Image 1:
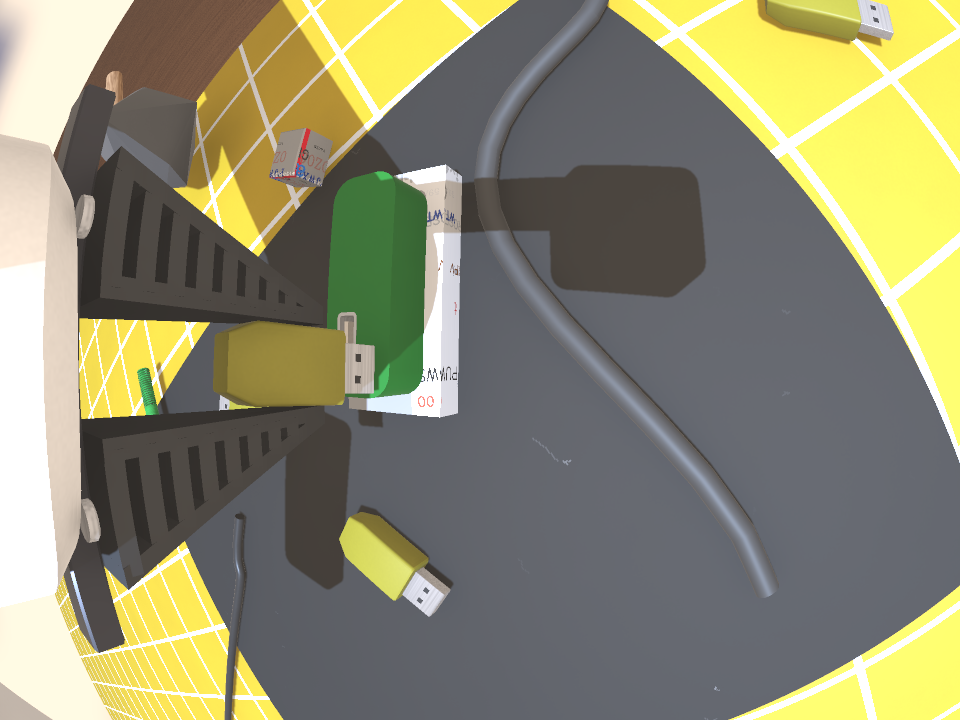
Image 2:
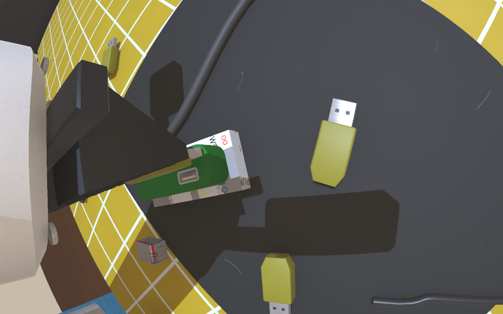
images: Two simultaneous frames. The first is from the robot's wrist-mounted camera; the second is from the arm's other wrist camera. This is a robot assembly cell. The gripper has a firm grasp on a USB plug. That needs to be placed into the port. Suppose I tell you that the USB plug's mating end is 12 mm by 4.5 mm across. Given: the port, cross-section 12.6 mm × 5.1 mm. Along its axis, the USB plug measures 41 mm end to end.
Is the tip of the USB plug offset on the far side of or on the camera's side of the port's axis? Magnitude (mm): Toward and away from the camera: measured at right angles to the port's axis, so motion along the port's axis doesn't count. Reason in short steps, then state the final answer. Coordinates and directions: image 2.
Image 2: tip at (193, 154), port at (187, 176)
Image 1: tip at (368, 369), port at (346, 338)
Let g be the gap along the axis, d the offset away from image 2's camera, and s the offset downward in image 2
s ≈ -10.9 mm
In image 2 it looks -3.8 mm out along the axis: 0.66 g + 0.75 d + 0.05 s = -3.8
In image 1 it looks 7.5 mm across the axis (down is positive): -0.99 d - 0.14 s = 7.5
Solving: g = 1.9 mm, d = -6.0 mm
Final answer: camera's side, 6.0 mm
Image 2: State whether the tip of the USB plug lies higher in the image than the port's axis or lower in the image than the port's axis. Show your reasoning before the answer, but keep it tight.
Tip at (193, 154), port at (187, 176)
Gap along the axis ≈ 1.9 mm
Pushed straight in, it lands at (195, 154)
Its miss has a component of 21.1 px up in the image
Scale that way ≈ 1.94 px/mm
Offset = 21.1 / 1.94 = 10.9 mm
Final answer: higher
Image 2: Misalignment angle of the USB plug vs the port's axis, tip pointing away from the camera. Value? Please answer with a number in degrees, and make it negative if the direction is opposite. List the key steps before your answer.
Tip at (193, 154)
10 mm back along its center line: (179, 157)
If it were straight, that would be at (179, 154)
The difference has a component of 0.3 px away from the camera
At about 1.55 px/mm, that's 0.3 / 1.55 = 0.2 mm
Its back end leans asin(0.2 / 10) = 1° that way, so its tip points towards the camera
Final answer: -1
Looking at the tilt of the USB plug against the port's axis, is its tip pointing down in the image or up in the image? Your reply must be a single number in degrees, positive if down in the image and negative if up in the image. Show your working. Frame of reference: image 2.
Tip at (193, 154)
10 mm back along its center line: (179, 157)
If it were straight, that would be at (179, 154)
The difference has a component of 3.2 px down in the image
At about 2.14 px/mm, that's 3.2 / 2.14 = 1.5 mm
Its back end leans asin(1.5 / 10) = 9° that way, so its tip points up in the image
Final answer: -9
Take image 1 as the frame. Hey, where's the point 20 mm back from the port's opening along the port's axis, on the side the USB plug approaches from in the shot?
(291, 336)
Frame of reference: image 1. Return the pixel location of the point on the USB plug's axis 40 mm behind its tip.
(225, 362)
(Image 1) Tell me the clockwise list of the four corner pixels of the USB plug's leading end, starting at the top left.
(363, 346), (375, 345), (374, 393), (362, 393)
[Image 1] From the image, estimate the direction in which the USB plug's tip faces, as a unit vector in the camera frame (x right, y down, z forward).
[0.55, 0.05, 0.83]
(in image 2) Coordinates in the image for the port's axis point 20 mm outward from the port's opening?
(159, 179)
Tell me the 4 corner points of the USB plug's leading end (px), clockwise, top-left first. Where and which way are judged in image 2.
(183, 153), (200, 146), (203, 155), (186, 162)
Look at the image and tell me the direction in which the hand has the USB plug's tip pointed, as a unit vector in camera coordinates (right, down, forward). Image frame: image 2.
[0.43, -0.16, 0.89]
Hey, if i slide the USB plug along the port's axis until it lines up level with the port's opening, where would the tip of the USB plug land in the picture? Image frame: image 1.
(373, 369)
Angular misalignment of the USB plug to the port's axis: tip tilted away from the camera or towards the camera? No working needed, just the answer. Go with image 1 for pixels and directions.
towards
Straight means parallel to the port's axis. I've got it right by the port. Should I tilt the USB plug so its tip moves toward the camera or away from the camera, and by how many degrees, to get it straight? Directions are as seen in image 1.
Tip away from the camera, 8°
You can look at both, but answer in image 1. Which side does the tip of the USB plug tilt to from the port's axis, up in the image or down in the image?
down
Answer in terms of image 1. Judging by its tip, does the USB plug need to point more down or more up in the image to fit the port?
up
